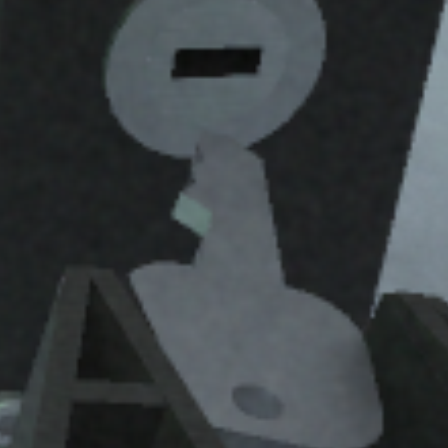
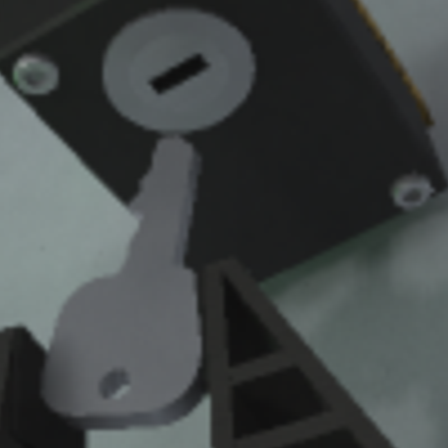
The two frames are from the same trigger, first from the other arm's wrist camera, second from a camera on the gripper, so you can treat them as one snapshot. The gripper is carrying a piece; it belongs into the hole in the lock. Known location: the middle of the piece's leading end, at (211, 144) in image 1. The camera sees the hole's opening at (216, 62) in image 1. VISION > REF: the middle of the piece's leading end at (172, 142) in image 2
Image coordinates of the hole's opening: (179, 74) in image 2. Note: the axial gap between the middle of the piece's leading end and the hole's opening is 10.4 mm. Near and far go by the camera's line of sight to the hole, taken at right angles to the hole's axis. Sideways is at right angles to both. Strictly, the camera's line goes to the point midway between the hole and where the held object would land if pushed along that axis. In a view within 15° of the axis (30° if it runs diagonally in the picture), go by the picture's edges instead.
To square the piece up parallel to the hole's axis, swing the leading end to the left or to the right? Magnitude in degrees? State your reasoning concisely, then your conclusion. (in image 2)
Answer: Leading end at (172, 142)
30 mm back along its center line: (135, 325)
If it were straight, that would be at (188, 308)
The difference has a component of 55.5 px to the left
At about 8.58 px/mm, that's 55.5 / 8.58 = 6.5 mm
Its back end leans asin(6.5 / 30) = 13° that way, so its leading end points to the right
Answer: left, 13°
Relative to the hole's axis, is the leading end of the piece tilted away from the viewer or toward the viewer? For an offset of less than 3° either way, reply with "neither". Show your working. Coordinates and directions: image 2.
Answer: If it were straight, the piece would be seen about 41° from end-on
It's seen about 48° from end-on
Its back end leans 48 - 41 = 7° away from the viewer, so its leading end points toward the viewer
Answer: toward
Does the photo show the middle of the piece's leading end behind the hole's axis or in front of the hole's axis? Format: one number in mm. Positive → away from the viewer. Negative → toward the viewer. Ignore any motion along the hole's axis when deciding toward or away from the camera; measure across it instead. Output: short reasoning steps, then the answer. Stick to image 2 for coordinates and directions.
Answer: Image 2: leading end at (172, 142), hole at (179, 74)
Image 1: leading end at (211, 144), hole at (216, 62)
Let g be the gap along the axis, d the offset away from image 2's camera, and s the offset to the right in image 2
s ≈ -1.9 mm
In image 2 it looks 9.3 mm out along the axis: 0.6 g + 0.8 d + 0.01 s = 9.3
In image 1 it looks -4.3 mm across the axis (right is positive): -0.89 d + 0.46 s = -4.3
Solving: g = 10.4 mm, d = 3.8 mm
Answer: 3.8
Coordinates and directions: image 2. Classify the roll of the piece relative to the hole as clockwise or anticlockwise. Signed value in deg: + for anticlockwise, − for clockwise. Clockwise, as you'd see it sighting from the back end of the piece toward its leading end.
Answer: -9
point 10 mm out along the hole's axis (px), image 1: (250, 116)
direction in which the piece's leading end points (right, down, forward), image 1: [0.07, -0.53, 0.84]
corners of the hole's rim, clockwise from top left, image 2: (147, 81), (199, 52), (211, 67), (159, 95)
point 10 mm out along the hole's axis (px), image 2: (184, 117)
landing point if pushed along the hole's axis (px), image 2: (168, 96)
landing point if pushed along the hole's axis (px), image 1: (178, 86)
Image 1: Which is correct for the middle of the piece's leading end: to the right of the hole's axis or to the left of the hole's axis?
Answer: left
